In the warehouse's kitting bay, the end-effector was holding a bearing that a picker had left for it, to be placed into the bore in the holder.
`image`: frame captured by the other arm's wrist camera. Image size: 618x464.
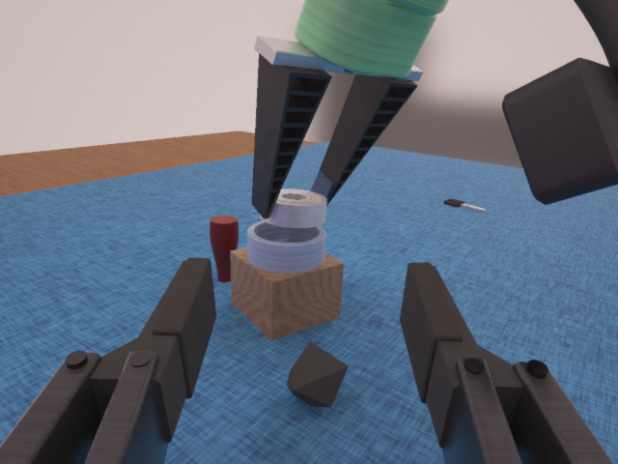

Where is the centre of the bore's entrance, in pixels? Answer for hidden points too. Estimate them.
(286, 230)
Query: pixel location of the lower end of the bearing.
(292, 217)
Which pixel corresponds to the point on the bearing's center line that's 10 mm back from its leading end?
(293, 201)
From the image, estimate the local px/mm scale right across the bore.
1.7
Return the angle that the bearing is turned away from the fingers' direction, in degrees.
24.5°
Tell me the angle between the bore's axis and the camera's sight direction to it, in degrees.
69.9°
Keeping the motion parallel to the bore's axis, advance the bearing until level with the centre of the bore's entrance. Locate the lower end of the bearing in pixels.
(292, 230)
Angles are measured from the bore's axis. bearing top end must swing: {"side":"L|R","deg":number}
{"side":"L","deg":1.8}
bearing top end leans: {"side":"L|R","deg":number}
{"side":"R","deg":1.8}
